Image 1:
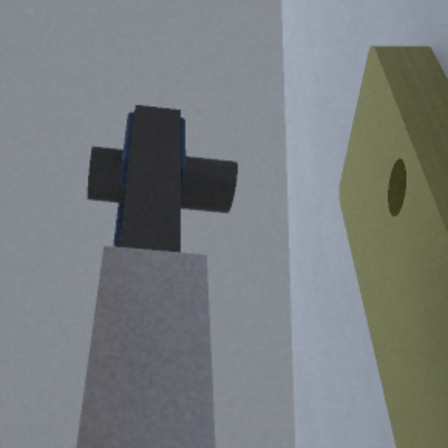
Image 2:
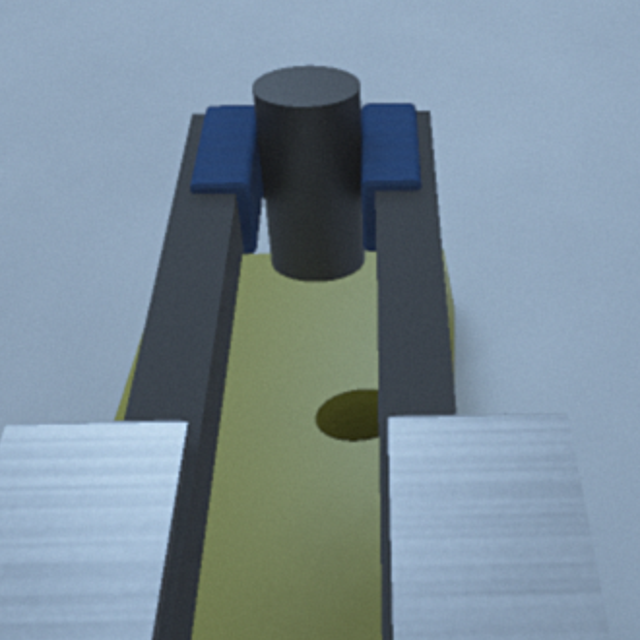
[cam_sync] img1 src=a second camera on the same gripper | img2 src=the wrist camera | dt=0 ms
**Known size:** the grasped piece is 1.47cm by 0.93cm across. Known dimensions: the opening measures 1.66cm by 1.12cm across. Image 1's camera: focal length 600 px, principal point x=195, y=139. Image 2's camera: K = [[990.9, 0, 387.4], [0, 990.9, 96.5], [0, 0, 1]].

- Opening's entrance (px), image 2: x=360, y=414
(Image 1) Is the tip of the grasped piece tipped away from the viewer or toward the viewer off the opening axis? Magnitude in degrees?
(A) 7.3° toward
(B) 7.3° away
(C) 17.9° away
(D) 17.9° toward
B
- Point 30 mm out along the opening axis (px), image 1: x=272, y=187
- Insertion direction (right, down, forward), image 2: [0.16, 0.80, 0.58]
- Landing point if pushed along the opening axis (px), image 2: x=363, y=417
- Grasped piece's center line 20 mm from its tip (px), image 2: x=311, y=162
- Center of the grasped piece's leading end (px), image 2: x=318, y=259
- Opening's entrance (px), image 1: x=396, y=188
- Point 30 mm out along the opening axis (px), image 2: x=327, y=300
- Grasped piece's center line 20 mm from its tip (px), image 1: x=148, y=179
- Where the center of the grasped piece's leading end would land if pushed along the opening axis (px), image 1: x=397, y=188
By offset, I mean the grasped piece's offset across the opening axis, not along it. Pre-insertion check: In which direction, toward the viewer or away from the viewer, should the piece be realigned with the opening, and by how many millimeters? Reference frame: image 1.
Away from the viewer, 1 mm
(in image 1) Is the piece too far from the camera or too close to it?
Too close to the camera, by 1 mm.
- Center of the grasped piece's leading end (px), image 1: x=231, y=187
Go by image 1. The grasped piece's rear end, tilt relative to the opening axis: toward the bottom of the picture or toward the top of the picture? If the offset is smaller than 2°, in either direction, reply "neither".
Up
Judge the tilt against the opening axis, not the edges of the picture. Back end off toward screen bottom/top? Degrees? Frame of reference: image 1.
Toward screen top, 5.5°
